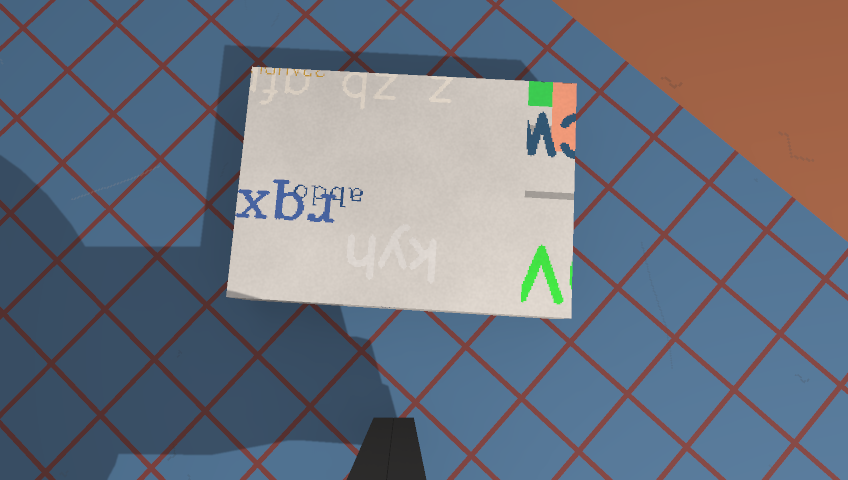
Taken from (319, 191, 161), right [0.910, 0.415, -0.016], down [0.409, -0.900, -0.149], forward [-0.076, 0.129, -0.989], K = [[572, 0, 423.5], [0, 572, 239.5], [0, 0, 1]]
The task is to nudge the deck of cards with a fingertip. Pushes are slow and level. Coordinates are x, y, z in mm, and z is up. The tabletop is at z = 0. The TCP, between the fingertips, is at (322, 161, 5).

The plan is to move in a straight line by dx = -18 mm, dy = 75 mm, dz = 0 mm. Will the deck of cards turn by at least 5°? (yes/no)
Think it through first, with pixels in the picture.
The push goes from (394, 434) to (448, 156).
In the picture, it goes mostly up.
The center of mass is at (407, 195).
The push's line passes right of the center of mass.
Pushing up, right of the center of mass, turns it counterclockwise.
Answer: yes

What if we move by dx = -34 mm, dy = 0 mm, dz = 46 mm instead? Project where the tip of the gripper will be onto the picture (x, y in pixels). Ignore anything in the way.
(211, 400)

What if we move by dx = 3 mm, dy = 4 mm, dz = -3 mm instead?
(413, 422)
